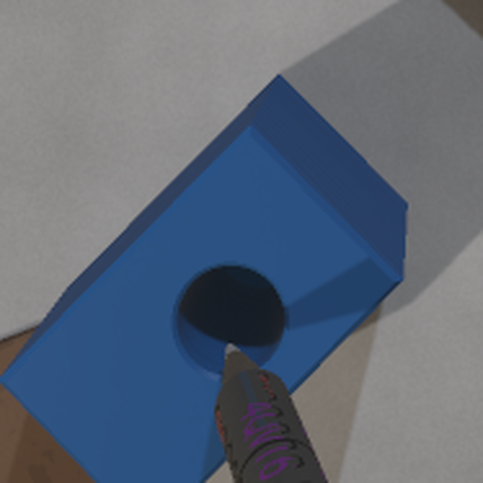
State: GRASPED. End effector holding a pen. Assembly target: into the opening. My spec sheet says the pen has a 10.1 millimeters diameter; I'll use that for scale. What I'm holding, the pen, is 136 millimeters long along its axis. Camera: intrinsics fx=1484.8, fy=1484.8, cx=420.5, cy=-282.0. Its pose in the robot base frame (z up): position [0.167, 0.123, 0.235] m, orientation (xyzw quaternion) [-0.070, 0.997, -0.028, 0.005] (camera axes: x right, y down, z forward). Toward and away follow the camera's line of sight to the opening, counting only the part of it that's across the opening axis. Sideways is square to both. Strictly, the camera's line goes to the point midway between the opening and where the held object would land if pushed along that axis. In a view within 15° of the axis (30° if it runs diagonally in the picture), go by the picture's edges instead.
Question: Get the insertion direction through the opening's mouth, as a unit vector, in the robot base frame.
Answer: [0.00, 0.00, -1.00]
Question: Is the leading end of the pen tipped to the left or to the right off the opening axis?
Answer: left
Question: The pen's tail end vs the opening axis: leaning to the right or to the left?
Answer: right
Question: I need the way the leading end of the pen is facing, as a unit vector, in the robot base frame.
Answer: [0.27, 0.02, -0.96]
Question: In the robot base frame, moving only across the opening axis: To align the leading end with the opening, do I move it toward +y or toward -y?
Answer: -y
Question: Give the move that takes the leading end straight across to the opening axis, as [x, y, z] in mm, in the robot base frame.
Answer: [0.6, -3.0, 0.0]
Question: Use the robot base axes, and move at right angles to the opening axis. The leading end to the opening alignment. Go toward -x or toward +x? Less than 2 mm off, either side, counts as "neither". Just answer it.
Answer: neither
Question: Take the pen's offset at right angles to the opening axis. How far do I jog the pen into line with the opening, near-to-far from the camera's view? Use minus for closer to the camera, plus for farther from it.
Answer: -3 mm
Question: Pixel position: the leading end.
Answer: (230, 346)
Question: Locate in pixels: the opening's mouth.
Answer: (230, 322)
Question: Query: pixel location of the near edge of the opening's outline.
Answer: (249, 270)
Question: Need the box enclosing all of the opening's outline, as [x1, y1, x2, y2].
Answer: [176, 267, 284, 377]
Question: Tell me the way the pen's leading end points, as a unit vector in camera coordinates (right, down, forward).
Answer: [-0.26, 0.04, 0.96]
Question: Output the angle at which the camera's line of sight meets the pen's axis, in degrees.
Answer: 22.1 degrees
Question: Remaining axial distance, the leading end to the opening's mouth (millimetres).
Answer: 1 mm
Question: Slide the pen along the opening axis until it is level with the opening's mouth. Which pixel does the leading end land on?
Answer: (231, 343)
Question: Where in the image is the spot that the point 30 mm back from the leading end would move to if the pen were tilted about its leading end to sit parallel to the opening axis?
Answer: (198, 433)
